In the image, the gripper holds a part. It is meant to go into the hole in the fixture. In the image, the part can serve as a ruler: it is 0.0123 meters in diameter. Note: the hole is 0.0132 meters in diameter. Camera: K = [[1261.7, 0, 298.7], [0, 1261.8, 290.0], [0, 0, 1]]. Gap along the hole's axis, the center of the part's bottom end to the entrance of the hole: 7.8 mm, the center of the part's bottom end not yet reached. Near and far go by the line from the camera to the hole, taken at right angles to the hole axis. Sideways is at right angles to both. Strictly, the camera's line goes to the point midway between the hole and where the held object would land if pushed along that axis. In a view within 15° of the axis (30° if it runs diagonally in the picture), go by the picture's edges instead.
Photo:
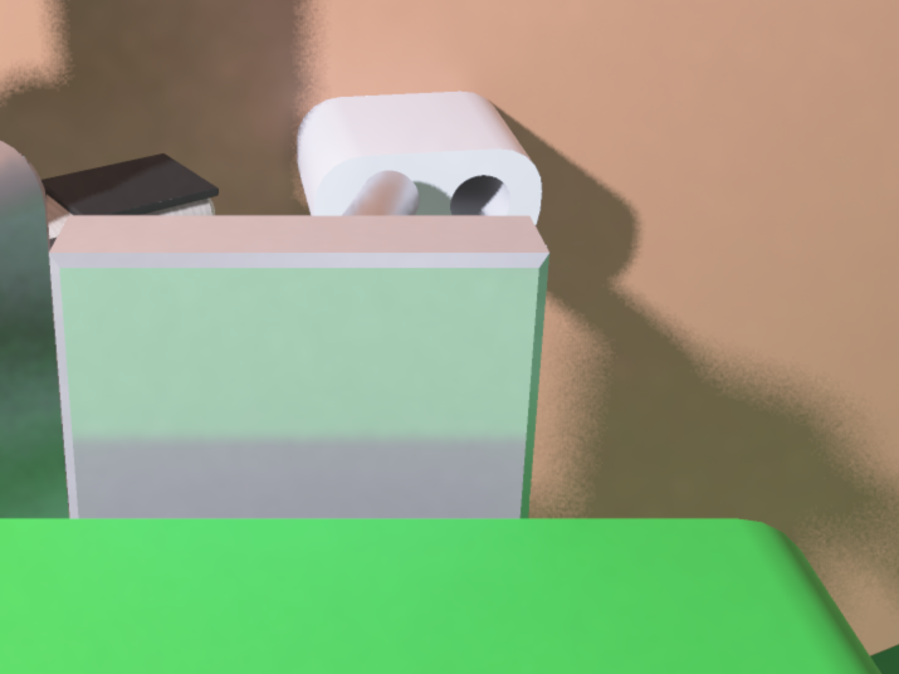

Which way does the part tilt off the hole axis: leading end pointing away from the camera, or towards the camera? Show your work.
Leading end at (390, 198)
10 mm back along its center line: (384, 209)
If it were straight, that would be at (398, 219)
The difference has a component of 14.3 px towards the camera
At about 4.48 px/mm, that's 14.3 / 4.48 = 3.2 mm
Its tail end leans asin(3.2 / 10) = 19° that way, so its leading end points away from the camera
So: Away
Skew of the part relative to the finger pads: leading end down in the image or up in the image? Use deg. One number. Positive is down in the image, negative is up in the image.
+6
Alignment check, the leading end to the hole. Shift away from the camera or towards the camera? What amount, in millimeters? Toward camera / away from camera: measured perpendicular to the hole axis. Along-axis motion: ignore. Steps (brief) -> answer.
Leading end at (390, 198), hole at (480, 203)
Gap along the axis ≈ 7.8 mm
Pushed straight in, it lands at (383, 183)
Its miss has a component of 60.6 px towards the camera
Scale that way ≈ 4.17 px/mm
Offset = 60.6 / 4.17 = 14.5 mm
So: Away, 14.5 mm
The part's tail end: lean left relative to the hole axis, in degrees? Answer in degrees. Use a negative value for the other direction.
+10
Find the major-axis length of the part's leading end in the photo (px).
47 px
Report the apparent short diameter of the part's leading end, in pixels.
46 px
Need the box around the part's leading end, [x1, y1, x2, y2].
[366, 175, 414, 221]
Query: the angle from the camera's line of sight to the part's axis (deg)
14°
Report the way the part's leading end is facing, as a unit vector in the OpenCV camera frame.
[0.19, -0.28, 0.94]
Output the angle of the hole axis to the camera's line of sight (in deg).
29°
